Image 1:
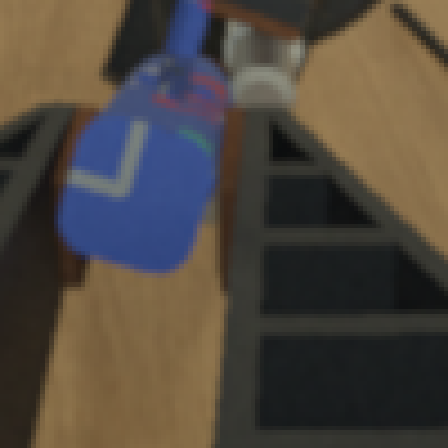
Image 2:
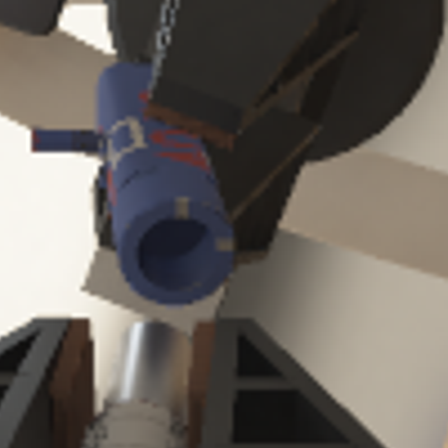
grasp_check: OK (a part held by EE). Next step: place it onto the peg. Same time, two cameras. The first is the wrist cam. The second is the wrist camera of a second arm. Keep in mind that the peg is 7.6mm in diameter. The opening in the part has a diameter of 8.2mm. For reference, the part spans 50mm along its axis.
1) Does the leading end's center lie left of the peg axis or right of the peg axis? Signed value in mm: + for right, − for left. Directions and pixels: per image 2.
0.7
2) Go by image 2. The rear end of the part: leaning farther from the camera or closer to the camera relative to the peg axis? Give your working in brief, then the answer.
Leading end at (177, 253)
30 mm back along its center line: (151, 152)
If it were straight, that would be at (192, 164)
The difference has a component of 6.3 px closer to the camera
At about 8.01 px/mm, that's 6.3 / 8.01 = 0.8 mm
Its rear end leans asin(0.8 / 30) = 2° that way, so its leading end points farther from the camera
So: closer
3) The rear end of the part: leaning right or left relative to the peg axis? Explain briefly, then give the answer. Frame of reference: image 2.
Leading end at (177, 253)
30 mm back along its center line: (151, 152)
If it were straight, that would be at (192, 164)
The difference has a component of 42.4 px left
At about 8.4 px/mm, that's 42.4 / 8.4 = 5.0 mm
Its rear end leans asin(5.0 / 30) = 10° that way, so its leading end points right
So: left
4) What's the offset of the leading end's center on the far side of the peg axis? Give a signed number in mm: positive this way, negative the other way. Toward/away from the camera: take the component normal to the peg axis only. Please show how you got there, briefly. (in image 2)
Image 2: leading end at (177, 253), peg at (154, 350)
Image 1: leading end at (178, 107), peg at (261, 102)
Let g be the gap along the axis, d the offset away from image 2's camera, and s the offset to the right in image 2
s ≈ 0.7 mm
In image 2 it looks 9.9 mm out along the axis: 0.42 g - 0.91 d = 9.9
In image 1 it looks -8.7 mm across the axis (right is positive): 0.99 d - 0.13 s = -8.7
Solving: g = 4.7 mm, d = -8.7 mm
So: -8.7
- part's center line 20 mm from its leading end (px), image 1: (164, 135)
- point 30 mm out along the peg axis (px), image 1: (256, 200)
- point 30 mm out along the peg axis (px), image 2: (172, 245)
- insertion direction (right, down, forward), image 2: [0.00, 0.22, -0.98]
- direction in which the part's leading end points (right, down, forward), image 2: [0.16, 0.27, -0.95]
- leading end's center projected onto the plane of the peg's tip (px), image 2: (174, 271)
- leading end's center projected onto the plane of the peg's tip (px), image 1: (181, 94)
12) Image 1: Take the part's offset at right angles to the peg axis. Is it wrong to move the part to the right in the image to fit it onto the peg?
No
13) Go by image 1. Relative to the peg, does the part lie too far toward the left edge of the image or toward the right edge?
It lies too far toward the left edge.
